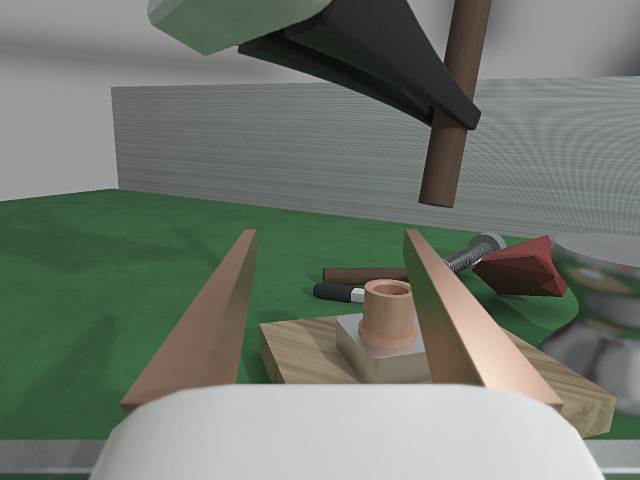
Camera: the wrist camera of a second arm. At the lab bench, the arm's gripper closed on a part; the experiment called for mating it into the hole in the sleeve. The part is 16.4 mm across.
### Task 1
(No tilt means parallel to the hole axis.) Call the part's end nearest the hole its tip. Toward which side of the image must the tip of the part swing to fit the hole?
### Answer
Right
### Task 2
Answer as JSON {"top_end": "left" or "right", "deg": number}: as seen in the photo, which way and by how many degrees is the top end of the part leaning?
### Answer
{"top_end": "right", "deg": 5}
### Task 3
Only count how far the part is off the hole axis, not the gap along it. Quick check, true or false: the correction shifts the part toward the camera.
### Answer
False
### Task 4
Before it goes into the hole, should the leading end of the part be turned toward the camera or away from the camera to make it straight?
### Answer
away
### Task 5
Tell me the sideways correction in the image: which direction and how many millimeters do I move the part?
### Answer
Left, 18.2 mm
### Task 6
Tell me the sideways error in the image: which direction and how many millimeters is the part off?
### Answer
Right, 18.2 mm
